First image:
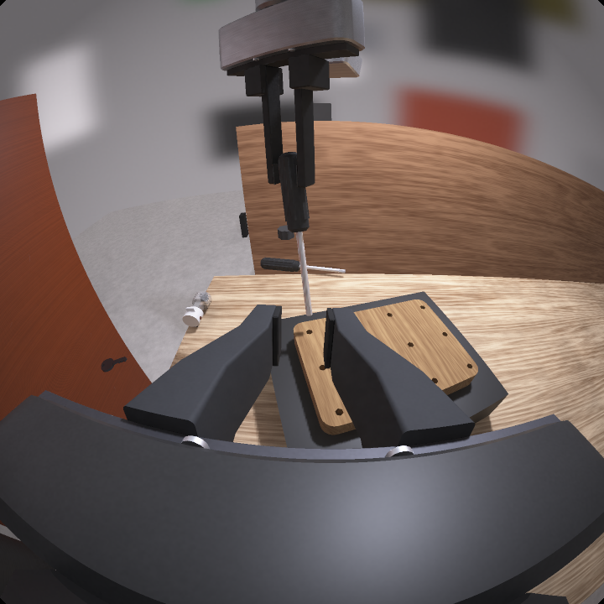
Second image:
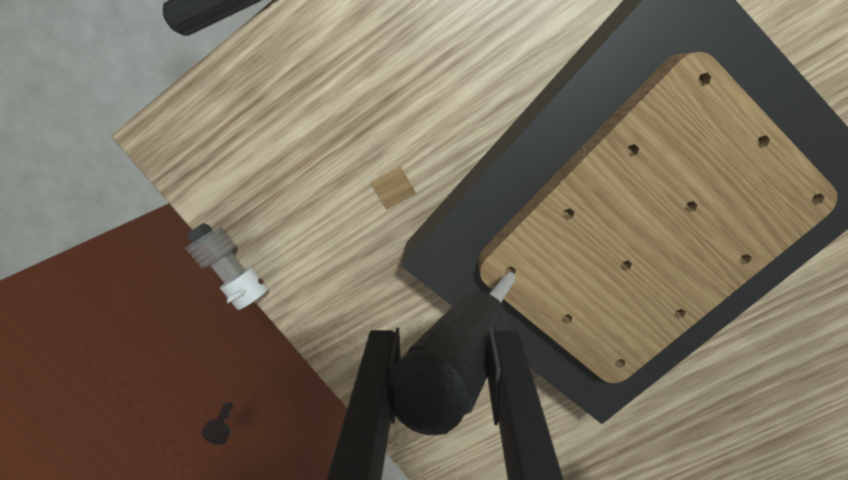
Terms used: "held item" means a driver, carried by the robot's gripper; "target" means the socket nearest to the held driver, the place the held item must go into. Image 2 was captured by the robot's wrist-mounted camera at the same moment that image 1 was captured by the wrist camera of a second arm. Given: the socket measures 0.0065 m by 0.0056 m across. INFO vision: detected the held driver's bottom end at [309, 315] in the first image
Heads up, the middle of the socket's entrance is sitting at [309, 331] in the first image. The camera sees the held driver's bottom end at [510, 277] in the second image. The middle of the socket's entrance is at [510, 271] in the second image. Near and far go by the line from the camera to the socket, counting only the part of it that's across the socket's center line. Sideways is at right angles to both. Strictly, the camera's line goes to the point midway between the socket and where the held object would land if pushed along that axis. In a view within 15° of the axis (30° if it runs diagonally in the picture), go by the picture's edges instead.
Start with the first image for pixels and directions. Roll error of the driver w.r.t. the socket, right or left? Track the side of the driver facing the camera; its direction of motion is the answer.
right
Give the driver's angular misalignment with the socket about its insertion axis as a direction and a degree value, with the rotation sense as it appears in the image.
anticlockwise 23 deg
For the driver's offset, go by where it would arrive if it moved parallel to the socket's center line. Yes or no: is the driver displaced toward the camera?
No
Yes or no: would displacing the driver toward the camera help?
Yes
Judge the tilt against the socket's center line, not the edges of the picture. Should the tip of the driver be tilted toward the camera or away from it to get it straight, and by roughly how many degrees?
Away from the camera, 20°
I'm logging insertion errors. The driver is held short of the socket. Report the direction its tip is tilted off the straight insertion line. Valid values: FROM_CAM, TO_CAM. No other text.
TO_CAM
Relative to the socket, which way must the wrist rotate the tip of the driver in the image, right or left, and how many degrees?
Left, 5 degrees
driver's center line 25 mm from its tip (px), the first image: [306, 289]
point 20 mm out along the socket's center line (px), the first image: [308, 316]
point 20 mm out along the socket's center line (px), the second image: [515, 287]
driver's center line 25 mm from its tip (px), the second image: [503, 286]
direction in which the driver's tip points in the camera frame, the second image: [0.31, -0.10, 0.95]
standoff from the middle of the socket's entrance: 17.0 mm
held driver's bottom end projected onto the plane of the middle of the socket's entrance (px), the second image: [506, 264]
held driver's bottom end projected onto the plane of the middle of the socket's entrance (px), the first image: [309, 328]
